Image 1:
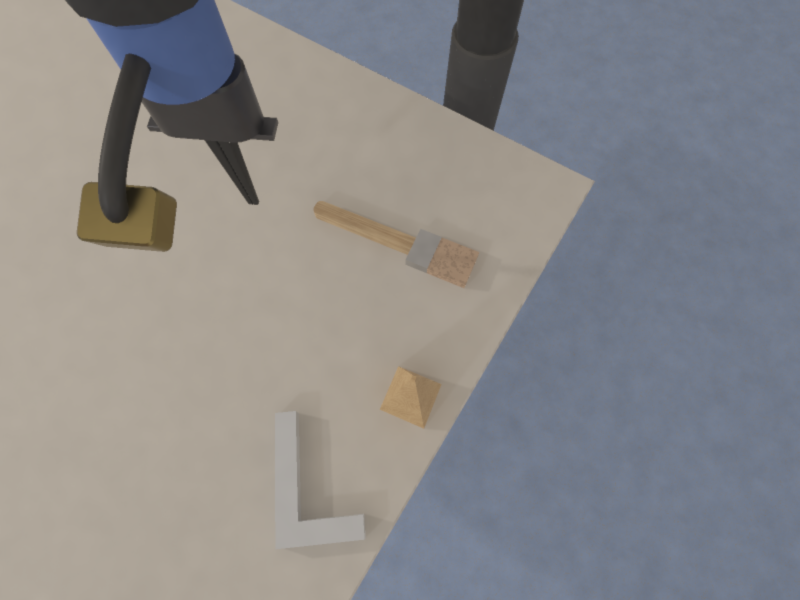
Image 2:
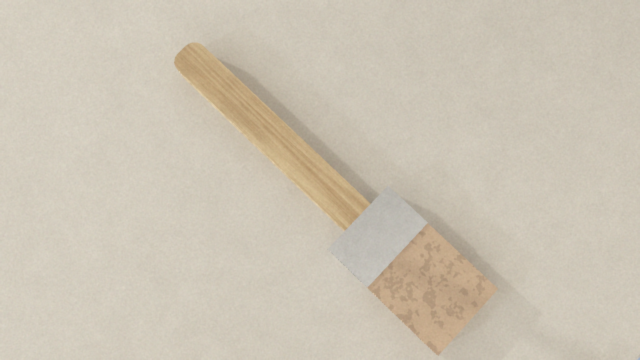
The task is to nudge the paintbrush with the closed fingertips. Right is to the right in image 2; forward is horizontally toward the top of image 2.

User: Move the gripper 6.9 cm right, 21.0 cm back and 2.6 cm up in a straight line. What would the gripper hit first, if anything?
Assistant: Nothing
